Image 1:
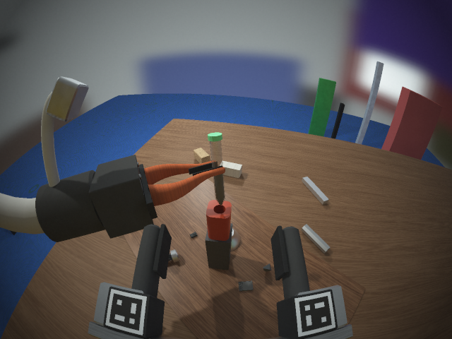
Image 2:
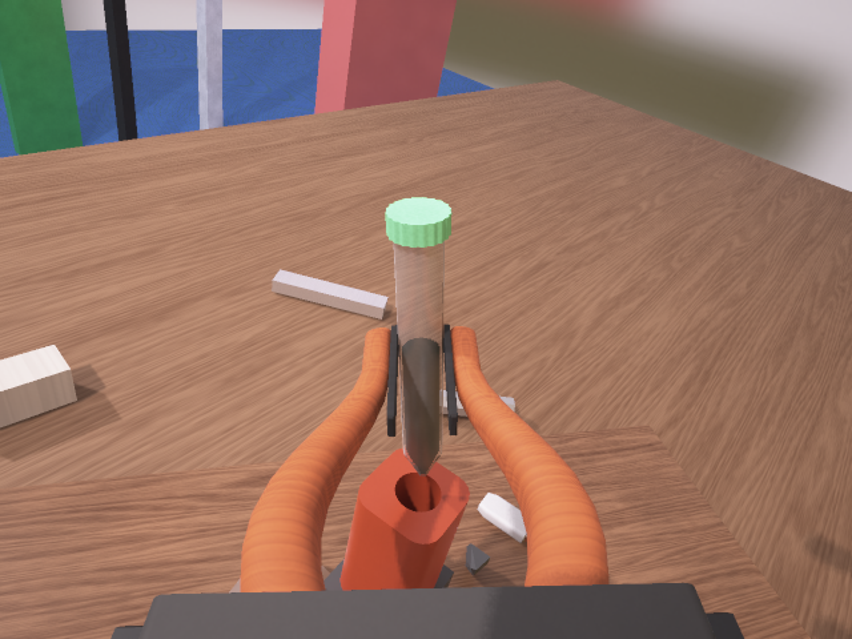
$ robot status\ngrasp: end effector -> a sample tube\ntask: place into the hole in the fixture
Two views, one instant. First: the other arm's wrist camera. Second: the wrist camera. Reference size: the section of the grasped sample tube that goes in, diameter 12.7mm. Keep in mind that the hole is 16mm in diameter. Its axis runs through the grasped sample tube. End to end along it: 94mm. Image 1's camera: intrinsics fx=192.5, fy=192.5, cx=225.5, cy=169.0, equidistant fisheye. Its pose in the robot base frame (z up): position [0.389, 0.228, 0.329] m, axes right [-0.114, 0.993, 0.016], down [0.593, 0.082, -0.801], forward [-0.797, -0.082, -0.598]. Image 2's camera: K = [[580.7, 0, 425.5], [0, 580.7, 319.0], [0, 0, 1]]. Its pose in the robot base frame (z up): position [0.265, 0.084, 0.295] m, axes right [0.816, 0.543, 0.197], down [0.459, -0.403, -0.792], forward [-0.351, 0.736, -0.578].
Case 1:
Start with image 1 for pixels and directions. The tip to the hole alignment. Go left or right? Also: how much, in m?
Left, 0.0019 m
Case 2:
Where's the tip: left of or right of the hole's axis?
Right
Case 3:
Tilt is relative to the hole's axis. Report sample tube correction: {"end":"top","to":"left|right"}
{"end":"top","to":"right"}
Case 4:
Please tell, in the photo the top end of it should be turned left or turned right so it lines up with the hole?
right
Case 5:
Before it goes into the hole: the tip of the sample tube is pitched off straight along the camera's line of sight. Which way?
Toward the lens
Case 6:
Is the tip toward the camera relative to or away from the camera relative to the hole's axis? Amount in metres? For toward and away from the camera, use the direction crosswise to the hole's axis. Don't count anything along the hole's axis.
Away, 0.0007 m
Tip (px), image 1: (221, 204)
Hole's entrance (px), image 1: (219, 209)
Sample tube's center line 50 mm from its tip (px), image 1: (217, 170)
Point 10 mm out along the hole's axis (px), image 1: (219, 204)
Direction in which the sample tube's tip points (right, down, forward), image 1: [0.06, 0.90, 0.43]
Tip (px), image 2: (423, 472)
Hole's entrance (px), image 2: (418, 491)
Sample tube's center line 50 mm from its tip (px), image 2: (421, 354)
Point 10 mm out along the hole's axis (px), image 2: (424, 472)
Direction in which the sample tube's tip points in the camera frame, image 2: [0.01, 0.82, 0.57]
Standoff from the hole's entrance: 0.0076 m
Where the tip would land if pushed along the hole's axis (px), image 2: (418, 486)
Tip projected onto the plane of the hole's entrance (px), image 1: (221, 208)
